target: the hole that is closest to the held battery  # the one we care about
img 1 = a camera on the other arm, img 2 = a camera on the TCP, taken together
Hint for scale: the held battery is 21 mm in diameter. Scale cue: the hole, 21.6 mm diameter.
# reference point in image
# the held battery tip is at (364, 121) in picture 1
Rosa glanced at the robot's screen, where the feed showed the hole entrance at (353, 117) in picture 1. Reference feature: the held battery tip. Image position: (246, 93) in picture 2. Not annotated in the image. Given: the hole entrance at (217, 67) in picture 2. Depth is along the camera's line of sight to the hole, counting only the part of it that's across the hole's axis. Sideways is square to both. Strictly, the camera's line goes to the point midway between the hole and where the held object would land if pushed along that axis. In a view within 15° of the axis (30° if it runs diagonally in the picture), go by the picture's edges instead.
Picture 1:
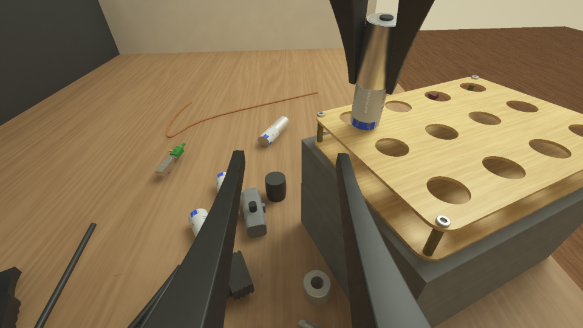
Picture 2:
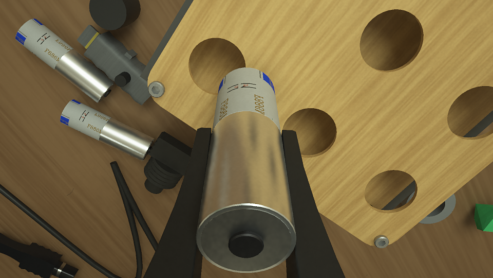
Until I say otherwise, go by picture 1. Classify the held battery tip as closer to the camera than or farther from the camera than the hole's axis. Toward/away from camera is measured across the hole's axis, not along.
Closer
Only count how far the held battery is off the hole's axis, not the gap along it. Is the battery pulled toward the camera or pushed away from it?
pulled
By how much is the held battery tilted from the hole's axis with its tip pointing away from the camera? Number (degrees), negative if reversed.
9
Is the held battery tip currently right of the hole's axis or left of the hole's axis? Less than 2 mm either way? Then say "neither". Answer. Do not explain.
Right
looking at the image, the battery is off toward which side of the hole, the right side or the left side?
the right side
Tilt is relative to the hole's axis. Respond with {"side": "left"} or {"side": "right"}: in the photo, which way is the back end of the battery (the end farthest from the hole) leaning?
{"side": "right"}
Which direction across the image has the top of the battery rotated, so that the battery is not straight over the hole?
Right
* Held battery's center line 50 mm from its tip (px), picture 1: (378, 54)
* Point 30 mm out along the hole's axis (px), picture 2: (202, 92)
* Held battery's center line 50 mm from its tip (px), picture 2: (246, 180)
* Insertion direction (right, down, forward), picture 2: [0.07, -0.42, 0.90]
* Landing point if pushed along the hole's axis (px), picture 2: (247, 90)
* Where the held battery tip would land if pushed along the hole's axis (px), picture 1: (363, 126)
